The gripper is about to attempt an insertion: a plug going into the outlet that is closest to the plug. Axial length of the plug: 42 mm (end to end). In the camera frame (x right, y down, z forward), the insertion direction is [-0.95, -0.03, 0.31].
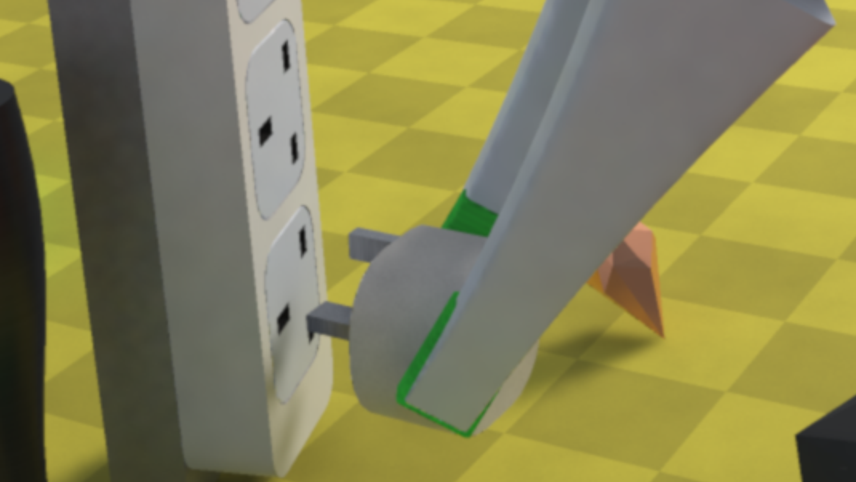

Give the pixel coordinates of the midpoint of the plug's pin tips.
(332, 302)

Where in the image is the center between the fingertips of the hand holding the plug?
(439, 352)

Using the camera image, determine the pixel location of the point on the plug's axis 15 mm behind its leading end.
(388, 315)

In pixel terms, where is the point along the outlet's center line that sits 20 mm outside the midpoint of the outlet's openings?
(378, 309)

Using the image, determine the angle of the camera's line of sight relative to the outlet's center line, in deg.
72

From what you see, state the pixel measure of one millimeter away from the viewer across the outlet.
1.4

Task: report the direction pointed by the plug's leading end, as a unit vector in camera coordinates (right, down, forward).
[-0.84, -0.13, 0.52]

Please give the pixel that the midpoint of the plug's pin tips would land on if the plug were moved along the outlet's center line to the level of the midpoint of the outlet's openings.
(301, 300)

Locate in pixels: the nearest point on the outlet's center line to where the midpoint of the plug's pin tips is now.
(325, 305)

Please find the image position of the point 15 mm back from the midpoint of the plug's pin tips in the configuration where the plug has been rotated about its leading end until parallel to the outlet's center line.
(395, 306)

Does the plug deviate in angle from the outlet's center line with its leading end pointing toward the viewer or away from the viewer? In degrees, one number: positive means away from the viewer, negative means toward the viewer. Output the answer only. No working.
13

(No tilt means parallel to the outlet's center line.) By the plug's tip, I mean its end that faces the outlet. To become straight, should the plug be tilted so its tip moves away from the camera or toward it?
It should be tilted so its tip moves toward the camera.

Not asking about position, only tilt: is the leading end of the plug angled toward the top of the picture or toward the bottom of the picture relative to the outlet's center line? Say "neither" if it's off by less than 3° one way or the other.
Up

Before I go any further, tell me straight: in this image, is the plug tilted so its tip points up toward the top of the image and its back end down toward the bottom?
Yes

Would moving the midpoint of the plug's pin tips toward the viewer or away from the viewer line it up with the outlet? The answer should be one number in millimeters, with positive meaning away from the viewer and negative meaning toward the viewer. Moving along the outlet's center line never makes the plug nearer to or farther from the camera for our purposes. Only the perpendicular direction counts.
-5.3

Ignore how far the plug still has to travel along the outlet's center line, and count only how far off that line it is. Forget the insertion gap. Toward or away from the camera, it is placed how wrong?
Too far away from the camera

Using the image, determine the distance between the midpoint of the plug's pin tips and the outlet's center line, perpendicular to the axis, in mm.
5.4
